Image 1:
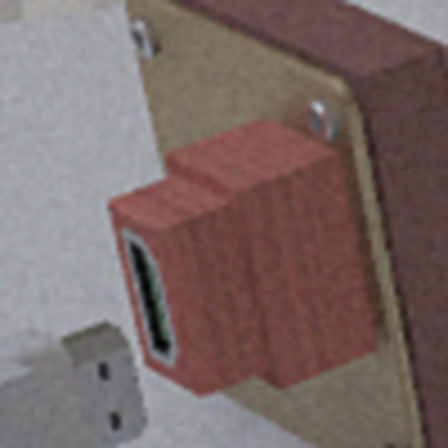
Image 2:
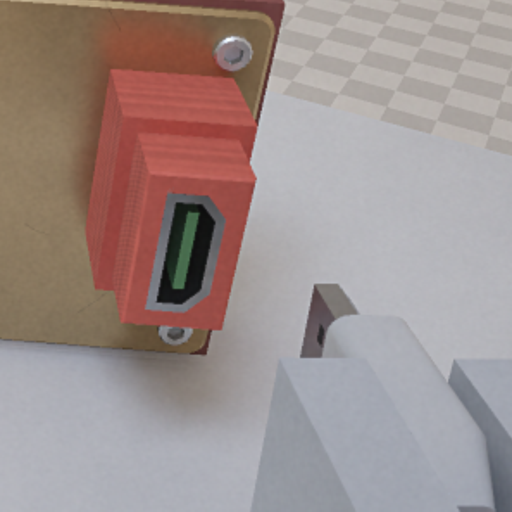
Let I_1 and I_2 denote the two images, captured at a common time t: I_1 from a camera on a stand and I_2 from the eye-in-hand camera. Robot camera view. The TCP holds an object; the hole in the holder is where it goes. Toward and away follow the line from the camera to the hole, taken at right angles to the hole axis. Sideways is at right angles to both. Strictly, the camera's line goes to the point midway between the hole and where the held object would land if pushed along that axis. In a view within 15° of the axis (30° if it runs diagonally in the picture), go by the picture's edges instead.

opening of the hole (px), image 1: (152, 300)
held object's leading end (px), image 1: (129, 379)
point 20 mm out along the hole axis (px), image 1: (7, 357)
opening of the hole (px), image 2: (186, 255)
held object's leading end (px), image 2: (322, 334)
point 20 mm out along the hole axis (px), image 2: (220, 361)
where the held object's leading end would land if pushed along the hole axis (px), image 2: (295, 274)
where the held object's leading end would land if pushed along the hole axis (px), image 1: (214, 345)

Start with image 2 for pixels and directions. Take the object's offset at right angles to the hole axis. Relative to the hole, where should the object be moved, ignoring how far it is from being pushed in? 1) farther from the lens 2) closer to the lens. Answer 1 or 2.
2

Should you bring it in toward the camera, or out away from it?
In toward the camera

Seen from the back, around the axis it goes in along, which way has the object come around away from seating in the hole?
Counterclockwise

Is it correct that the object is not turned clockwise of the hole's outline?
Yes

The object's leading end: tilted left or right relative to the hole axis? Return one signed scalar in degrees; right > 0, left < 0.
-4

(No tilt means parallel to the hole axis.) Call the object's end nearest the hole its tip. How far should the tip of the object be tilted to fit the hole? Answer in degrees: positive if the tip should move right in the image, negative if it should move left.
+4°

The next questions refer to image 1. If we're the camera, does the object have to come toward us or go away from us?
away from us

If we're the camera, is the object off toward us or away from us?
toward us

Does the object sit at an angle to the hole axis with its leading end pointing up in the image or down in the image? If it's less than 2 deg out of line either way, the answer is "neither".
neither
